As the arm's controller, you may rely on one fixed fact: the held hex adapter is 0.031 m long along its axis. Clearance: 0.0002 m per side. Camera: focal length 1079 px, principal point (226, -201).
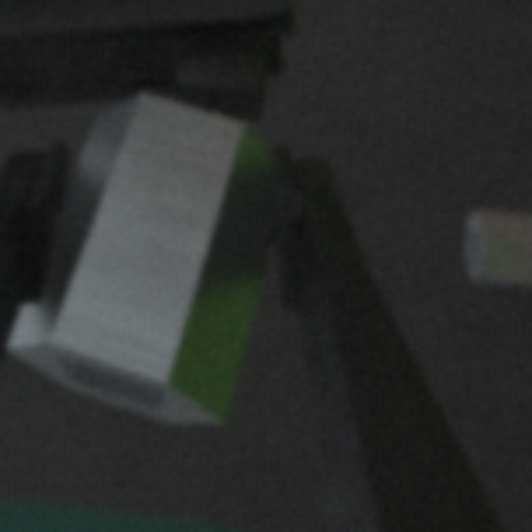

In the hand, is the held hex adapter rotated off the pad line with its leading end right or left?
right

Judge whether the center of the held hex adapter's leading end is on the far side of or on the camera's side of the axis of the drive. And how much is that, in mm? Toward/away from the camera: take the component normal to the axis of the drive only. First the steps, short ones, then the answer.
Leading end at (193, 142), drive at (218, 103)
Gap along the axis ≈ 5.5 mm
Pushed straight on, it lands at (195, 102)
Its miss has a component of 0.1 px towards the camera
Scale that way ≈ 2.57 px/mm
Offset = 0.1 / 2.57 = 0.0 mm
=> 0.0 mm

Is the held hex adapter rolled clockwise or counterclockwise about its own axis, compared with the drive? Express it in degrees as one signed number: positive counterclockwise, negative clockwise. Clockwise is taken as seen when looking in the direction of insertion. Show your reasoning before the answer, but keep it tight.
Across its leading end, its midline runs from (104, 115) to (284, 170)
Matched to the drive, that would run from (104, 113) to (284, 171)
So it's rolled about 3° counterclockwise
=> +3

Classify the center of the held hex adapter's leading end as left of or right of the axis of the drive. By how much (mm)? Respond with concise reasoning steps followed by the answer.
Leading end at (193, 142), drive at (218, 103)
Gap along the axis ≈ 5.5 mm
Pushed straight on, it lands at (195, 102)
Its miss has a component of 23.3 px left
Scale that way ≈ 7.16 px/mm
Offset = 23.3 / 7.16 = 3.3 mm
=> left, 3.3 mm
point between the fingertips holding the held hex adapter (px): (171, 186)
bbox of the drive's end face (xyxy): [171, 84, 268, 121]
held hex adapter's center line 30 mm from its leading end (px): (116, 375)
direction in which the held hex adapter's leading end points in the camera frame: [0.29, -0.74, 0.61]
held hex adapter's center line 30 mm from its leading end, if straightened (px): (181, 390)
